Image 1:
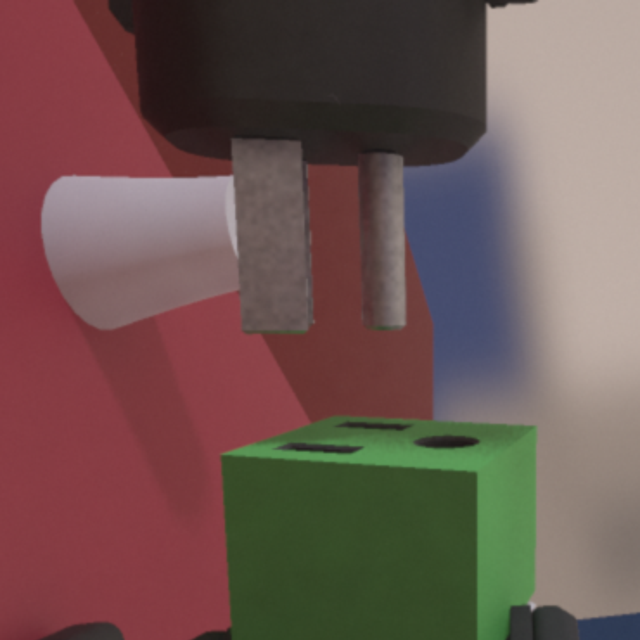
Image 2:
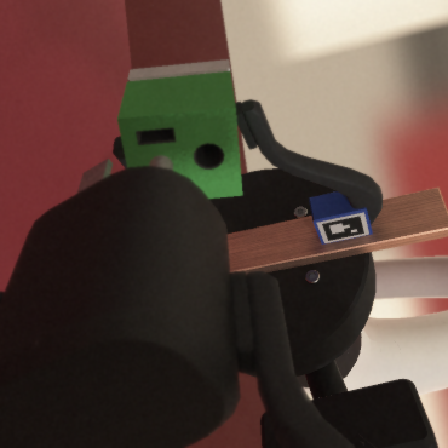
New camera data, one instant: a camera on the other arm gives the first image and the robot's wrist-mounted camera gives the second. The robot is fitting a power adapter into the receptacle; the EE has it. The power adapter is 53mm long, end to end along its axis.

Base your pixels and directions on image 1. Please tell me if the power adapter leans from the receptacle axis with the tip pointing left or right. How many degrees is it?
0°
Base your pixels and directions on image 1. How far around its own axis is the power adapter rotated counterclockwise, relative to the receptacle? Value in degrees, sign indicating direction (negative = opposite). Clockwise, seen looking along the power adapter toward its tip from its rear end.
27
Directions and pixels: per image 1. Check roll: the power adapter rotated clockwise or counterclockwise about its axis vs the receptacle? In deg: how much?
counterclockwise, 27°
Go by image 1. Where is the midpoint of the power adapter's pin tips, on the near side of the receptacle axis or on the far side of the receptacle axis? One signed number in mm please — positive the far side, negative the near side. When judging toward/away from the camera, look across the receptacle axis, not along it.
7
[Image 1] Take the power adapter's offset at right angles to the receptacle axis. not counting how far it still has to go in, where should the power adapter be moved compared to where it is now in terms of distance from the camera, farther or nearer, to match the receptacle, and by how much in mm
nearer, 7 mm
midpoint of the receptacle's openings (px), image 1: (393, 438)
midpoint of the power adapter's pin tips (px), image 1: (329, 329)
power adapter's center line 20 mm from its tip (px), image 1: (323, 137)
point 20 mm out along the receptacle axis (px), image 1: (389, 242)
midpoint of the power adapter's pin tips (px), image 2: (137, 177)
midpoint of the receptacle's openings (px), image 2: (182, 159)
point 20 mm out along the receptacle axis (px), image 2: (180, 213)
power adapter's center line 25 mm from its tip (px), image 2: (124, 261)
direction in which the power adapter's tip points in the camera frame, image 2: [-0.01, -0.52, 0.85]
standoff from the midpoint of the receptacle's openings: 11 mm
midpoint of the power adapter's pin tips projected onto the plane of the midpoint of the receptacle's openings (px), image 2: (142, 150)
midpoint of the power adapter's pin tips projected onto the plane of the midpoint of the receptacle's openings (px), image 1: (333, 429)
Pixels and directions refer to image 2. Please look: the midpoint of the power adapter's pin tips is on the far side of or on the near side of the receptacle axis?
near side
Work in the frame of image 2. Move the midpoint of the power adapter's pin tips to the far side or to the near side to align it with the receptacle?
far side
